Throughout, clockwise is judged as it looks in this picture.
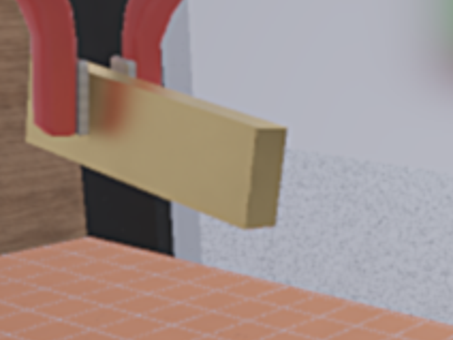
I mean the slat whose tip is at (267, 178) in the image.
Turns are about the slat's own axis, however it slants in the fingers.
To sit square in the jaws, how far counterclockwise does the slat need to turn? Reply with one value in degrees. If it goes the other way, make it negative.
+4
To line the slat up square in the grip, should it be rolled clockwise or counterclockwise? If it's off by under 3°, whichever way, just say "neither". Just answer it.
Counterclockwise
